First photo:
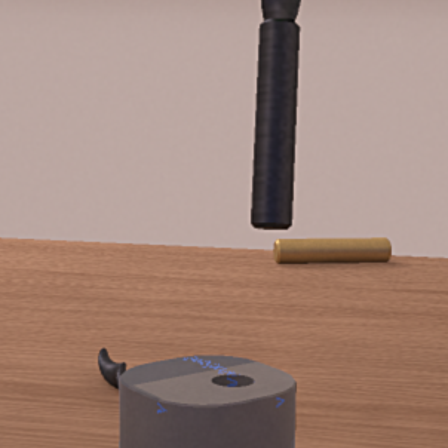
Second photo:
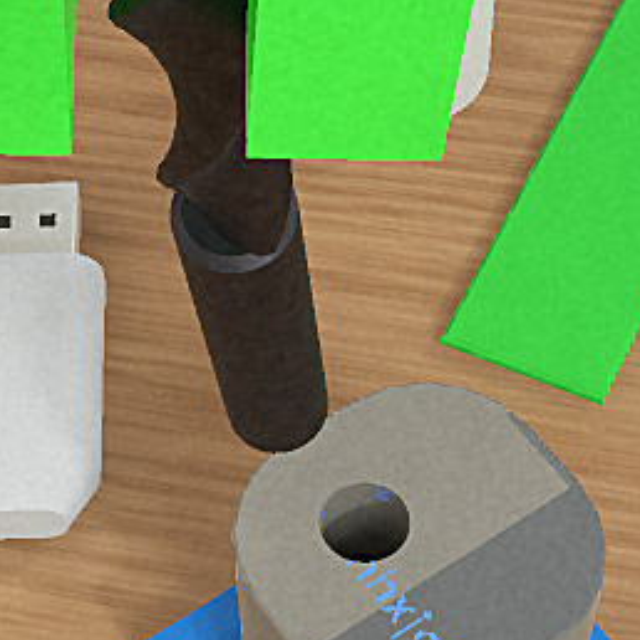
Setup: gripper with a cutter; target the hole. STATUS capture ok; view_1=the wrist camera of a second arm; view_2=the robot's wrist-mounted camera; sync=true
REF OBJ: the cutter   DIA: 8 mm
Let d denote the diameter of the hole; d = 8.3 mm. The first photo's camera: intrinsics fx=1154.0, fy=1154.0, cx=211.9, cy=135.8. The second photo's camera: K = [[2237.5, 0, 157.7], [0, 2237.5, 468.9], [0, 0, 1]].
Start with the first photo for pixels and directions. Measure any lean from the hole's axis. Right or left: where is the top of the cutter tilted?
right
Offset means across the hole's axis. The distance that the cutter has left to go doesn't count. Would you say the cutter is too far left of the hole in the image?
No
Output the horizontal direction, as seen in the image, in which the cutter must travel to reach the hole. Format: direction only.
left
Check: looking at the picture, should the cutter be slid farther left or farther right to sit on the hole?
Farther left
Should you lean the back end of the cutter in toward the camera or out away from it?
toward
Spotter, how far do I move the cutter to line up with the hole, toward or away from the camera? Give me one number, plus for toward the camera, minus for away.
+5 mm
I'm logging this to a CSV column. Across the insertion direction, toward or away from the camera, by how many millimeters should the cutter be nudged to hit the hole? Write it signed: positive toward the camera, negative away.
5
